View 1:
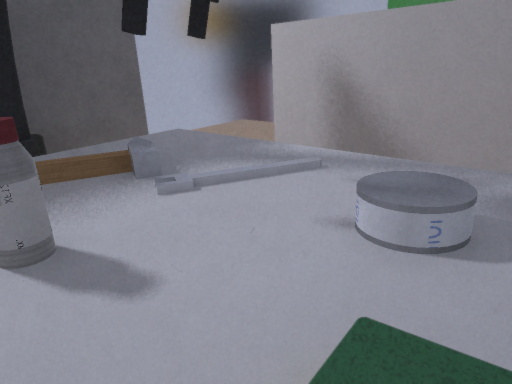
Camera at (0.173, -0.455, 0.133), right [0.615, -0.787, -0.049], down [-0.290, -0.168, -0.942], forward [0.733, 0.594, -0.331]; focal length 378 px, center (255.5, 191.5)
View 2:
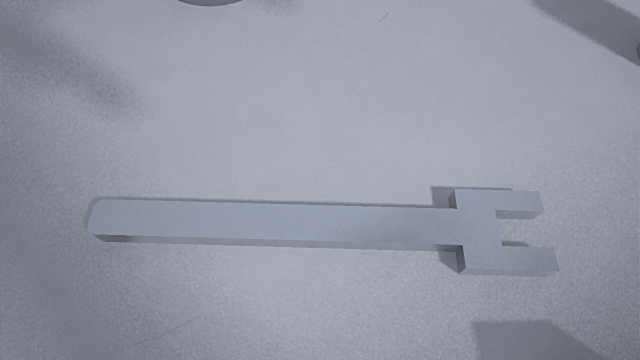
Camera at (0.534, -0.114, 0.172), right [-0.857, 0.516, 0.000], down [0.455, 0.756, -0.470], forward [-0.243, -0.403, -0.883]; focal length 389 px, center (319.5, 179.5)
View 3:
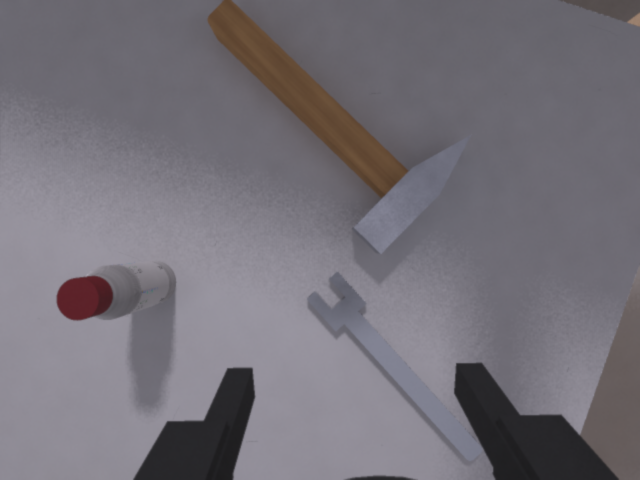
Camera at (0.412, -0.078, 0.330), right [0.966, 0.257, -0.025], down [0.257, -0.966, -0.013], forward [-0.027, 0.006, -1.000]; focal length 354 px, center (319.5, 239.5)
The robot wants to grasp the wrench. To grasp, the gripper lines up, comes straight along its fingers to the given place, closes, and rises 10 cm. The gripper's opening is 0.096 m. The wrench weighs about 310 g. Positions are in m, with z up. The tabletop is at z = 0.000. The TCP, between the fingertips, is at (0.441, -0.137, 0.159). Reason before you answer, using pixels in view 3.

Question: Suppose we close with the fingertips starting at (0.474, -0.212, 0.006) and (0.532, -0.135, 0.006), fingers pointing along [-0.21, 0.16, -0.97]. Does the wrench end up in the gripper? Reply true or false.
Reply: Open fingertips: (356, 404) and (440, 340)
Their height above the table: 0.006 m
Way in: clear.
The fingers overlap it by 0.006 m from their tips.
Width at the pads: 0.017 m
Once gripped, the pads press on it head-on.
Weight: about 310 g
Center of mass: (390, 360)
The pads can hold that.
Answer: true
